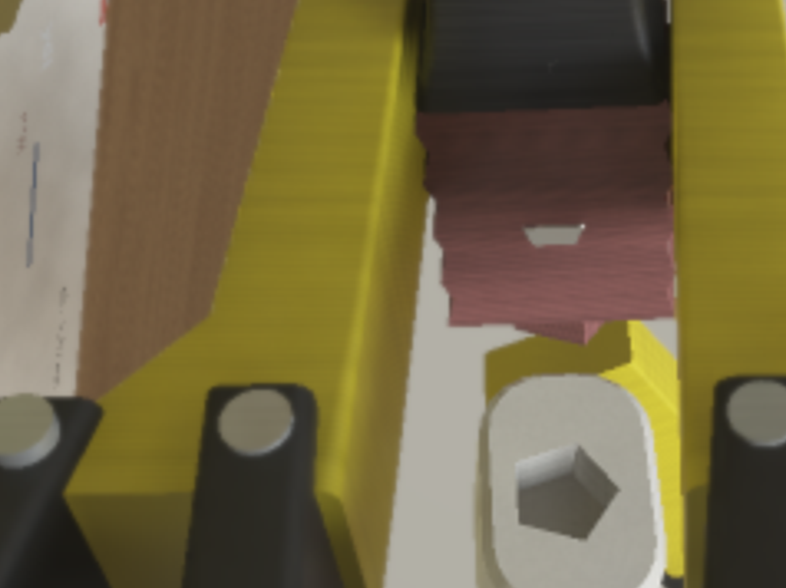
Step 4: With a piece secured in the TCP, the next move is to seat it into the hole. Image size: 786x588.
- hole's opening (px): [563, 491]
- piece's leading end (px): [565, 300]
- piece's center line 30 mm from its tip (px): [547, 93]
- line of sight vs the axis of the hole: 29°
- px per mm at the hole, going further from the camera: 7.9
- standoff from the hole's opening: 0.029 m
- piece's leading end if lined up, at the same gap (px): [586, 345]
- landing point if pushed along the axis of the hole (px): [545, 448]
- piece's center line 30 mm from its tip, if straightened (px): [592, 102]
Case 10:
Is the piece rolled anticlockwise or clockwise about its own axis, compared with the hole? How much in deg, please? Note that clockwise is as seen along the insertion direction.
clockwise, 4°
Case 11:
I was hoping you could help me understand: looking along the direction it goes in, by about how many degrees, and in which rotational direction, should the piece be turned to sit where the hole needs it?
4° counterclockwise
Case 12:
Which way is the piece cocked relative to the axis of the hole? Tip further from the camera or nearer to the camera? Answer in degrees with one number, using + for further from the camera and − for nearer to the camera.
-1
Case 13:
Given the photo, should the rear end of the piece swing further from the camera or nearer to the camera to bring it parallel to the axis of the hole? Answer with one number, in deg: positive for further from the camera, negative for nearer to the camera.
-1
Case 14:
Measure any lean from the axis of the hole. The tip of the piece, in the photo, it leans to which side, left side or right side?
right
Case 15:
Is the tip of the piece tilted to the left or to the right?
The tip is tilted to the right.
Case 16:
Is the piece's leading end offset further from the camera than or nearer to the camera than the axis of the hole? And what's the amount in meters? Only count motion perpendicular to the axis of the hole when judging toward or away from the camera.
further, 0.005 m
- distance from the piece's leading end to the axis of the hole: 0.006 m
